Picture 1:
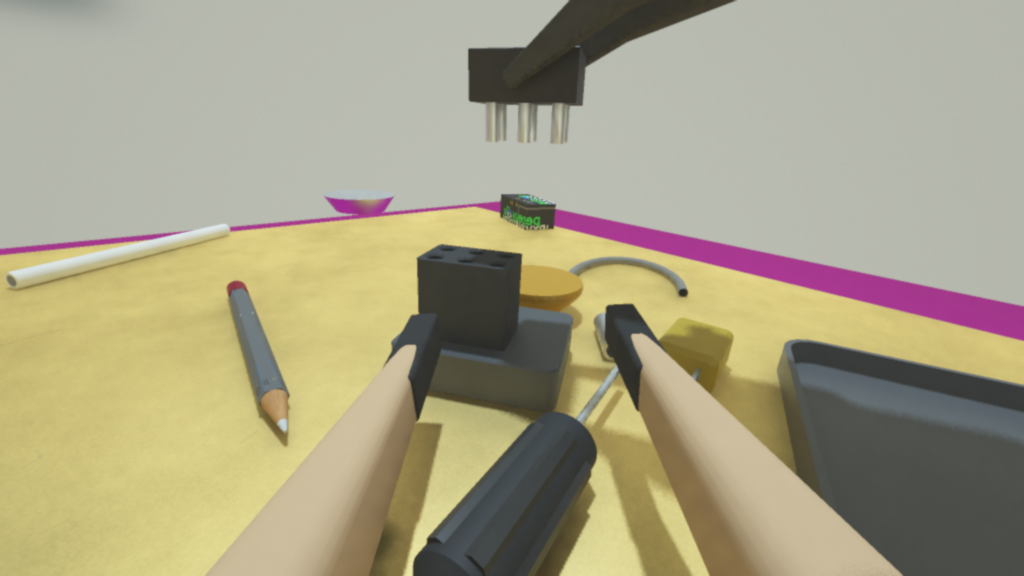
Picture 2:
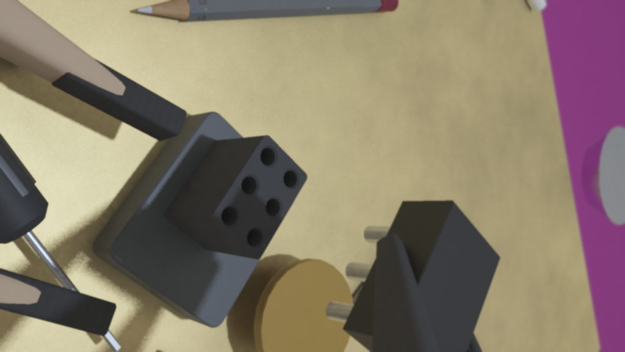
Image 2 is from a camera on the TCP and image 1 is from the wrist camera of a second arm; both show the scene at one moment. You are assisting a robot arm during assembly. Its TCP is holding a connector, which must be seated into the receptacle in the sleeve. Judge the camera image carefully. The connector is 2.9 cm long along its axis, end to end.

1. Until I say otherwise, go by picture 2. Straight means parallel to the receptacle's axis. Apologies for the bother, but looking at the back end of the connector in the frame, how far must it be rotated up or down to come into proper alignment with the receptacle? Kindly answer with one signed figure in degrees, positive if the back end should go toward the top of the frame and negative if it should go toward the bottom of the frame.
-2.1°
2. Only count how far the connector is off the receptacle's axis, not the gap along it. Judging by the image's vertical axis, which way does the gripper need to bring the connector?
Up
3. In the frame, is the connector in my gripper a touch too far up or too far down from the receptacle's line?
down
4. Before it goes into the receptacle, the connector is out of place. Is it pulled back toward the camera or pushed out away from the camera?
Pushed out
